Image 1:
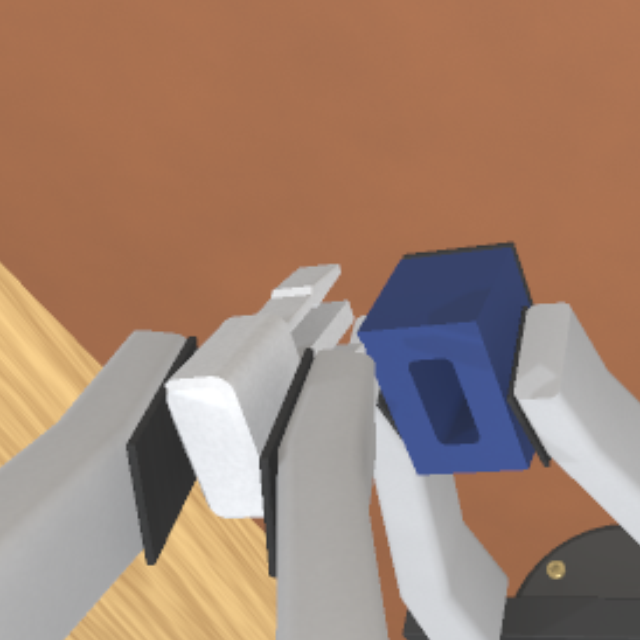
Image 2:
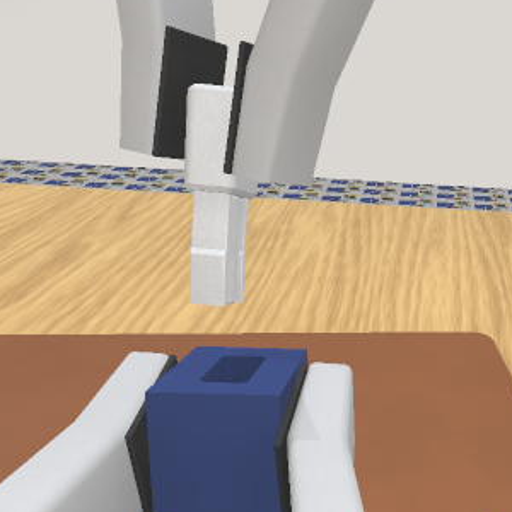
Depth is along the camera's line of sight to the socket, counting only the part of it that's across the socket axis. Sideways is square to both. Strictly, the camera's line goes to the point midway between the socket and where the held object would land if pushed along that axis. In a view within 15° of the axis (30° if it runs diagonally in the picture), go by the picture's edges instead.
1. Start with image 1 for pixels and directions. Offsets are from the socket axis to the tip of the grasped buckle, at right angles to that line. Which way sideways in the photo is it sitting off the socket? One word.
left

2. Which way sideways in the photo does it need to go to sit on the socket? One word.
right

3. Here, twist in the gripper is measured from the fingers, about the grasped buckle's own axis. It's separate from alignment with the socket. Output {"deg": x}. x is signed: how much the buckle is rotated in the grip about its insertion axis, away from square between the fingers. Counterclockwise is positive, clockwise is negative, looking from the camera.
{"deg": 17}

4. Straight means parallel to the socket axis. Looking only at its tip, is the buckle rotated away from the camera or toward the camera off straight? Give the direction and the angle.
Away from the camera, 8°

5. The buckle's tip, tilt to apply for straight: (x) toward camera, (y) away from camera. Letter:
x

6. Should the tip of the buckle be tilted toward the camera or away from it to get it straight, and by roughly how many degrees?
Toward the camera, 8°

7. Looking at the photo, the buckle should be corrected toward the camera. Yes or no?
No

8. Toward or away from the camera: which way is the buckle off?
Toward the camera
